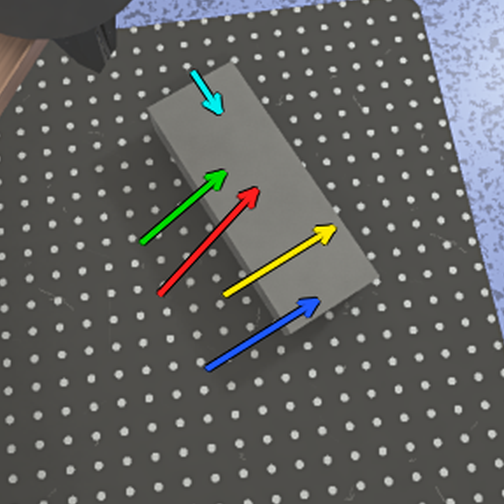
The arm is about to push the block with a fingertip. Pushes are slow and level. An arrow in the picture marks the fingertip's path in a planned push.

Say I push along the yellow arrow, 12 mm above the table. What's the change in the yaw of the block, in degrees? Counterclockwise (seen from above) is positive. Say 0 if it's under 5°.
41

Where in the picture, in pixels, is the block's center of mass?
(258, 197)

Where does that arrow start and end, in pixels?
From (225, 294) to (332, 228)
